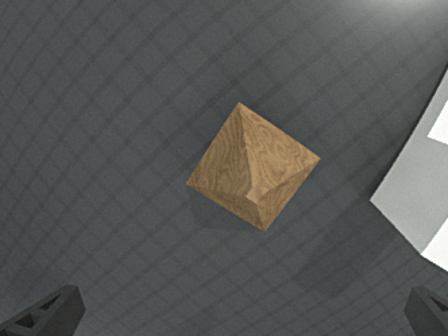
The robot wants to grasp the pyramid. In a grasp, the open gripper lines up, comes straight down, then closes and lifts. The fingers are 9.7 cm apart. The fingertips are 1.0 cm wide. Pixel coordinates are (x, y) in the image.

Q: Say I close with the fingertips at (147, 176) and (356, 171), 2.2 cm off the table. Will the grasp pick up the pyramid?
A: No
